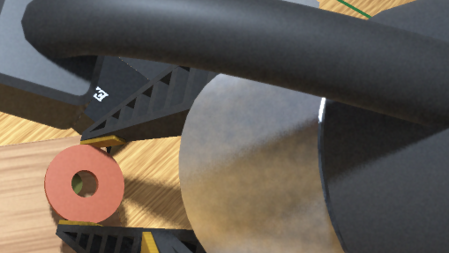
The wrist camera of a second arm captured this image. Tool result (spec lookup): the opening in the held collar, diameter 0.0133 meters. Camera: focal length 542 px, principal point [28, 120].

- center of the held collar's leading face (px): [83, 185]
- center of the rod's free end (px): [70, 183]
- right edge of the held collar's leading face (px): [121, 185]
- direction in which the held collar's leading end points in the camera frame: [-0.08, 0.25, 0.96]

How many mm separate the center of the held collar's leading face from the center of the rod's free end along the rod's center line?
Can't tell exactly when looking along the axis: about 0 to 28 mm. A side view would settle it.
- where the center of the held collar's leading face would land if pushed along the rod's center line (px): [80, 187]

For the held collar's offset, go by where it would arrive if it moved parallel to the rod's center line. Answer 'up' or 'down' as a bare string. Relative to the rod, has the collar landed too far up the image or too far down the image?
down

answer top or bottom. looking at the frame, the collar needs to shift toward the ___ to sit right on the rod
top

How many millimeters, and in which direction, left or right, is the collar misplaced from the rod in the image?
5.3 mm, right

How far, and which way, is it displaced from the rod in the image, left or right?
5.3 mm right
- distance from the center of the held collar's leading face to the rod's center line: 5.6 mm
